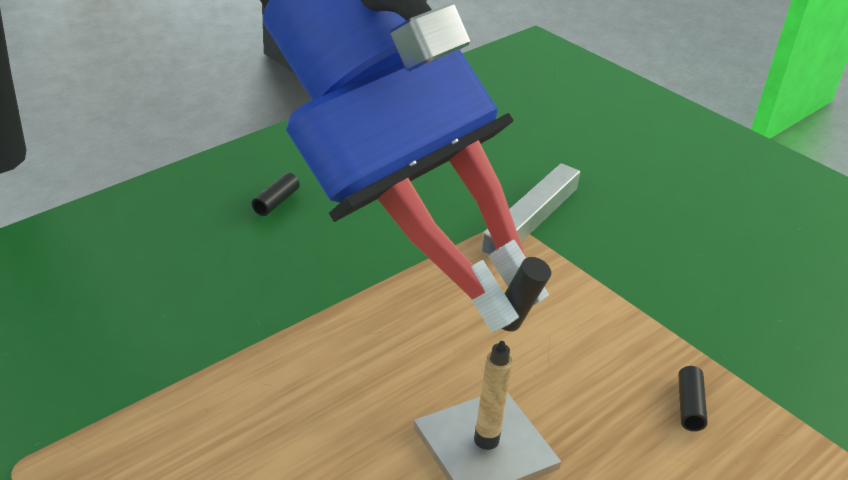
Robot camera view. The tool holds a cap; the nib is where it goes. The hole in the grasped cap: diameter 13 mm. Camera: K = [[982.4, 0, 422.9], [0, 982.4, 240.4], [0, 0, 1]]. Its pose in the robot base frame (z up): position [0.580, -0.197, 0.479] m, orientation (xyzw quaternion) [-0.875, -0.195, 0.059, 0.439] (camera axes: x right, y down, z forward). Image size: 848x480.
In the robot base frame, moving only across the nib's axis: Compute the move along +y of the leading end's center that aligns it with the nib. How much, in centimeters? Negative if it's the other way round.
0.2
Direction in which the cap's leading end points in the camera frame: [-0.30, 0.66, 0.69]
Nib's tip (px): (502,342)
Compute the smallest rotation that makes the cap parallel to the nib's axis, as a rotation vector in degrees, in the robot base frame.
[-2, -16, 0]
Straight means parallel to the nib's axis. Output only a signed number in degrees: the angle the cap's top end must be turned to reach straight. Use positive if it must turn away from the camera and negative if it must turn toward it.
6
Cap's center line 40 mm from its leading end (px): (533,274)
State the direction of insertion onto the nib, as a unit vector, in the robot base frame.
[0.00, 0.00, -1.00]
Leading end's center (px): (506,319)
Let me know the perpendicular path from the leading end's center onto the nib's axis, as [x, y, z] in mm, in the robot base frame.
[-0.9, 1.7, 0.0]
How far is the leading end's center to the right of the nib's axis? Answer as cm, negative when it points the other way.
0.1
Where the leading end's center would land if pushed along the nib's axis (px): (502,345)
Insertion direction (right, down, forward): [-0.07, 0.79, 0.61]
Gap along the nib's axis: 2.0 cm
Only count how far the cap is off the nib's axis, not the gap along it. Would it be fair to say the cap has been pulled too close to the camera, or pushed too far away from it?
pulled
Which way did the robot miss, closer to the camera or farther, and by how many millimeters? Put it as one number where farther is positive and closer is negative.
-2 mm
